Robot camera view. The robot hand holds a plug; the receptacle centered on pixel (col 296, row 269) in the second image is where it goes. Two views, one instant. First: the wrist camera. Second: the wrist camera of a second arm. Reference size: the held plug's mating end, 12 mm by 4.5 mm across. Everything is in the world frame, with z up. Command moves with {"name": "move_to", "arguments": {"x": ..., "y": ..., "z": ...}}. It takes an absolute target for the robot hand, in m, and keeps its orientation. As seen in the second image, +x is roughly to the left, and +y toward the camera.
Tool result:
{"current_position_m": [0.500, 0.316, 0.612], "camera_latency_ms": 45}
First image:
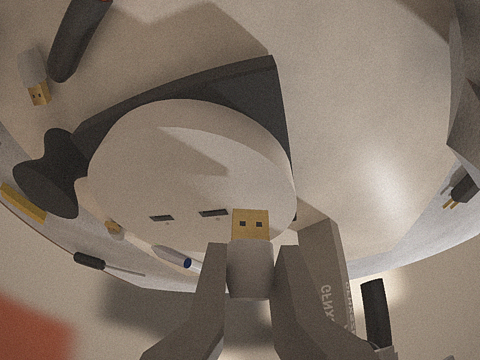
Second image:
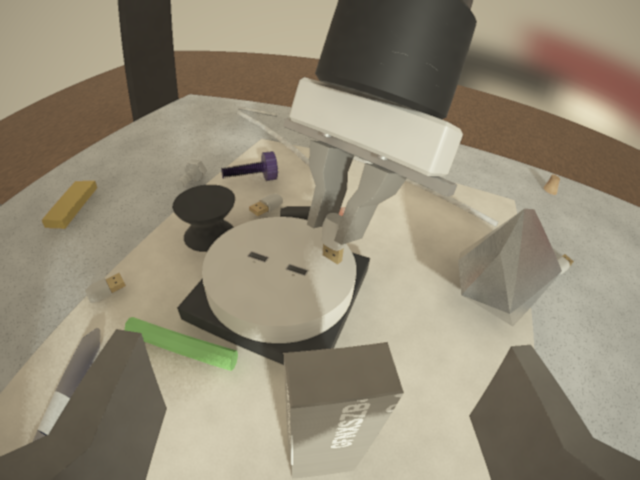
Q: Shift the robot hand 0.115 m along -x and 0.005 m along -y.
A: {"name": "move_to", "arguments": {"x": 0.385, "y": 0.311, "z": 0.612}}

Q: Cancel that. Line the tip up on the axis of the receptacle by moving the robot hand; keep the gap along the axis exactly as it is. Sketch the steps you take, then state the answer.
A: Now at [0.500, 0.316, 0.612]
Move by [0.021, 0.002, 0.000]
x: 0.500 + 0.021 = 0.521
y: 0.316 + 0.002 = 0.318
z: 0.612 + 0.000 = 0.612
Answer: {"name": "move_to", "arguments": {"x": 0.521, "y": 0.318, "z": 0.612}}

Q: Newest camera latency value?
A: 45 ms
